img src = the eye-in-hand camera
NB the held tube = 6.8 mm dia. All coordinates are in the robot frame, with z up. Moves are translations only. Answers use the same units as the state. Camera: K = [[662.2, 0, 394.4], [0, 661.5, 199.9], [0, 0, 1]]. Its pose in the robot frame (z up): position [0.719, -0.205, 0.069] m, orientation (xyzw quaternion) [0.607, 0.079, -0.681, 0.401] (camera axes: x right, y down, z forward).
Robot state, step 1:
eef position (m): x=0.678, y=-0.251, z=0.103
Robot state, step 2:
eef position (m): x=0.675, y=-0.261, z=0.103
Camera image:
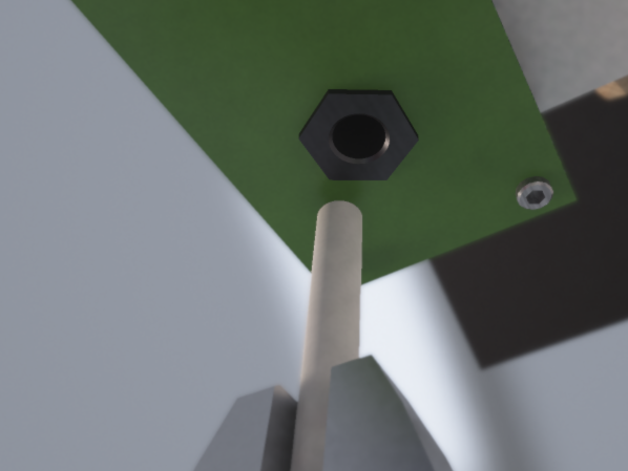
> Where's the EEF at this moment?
x=0.675, y=-0.261, z=0.103

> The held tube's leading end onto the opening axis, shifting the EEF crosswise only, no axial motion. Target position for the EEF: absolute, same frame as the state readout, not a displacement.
x=0.675, y=-0.251, z=0.094
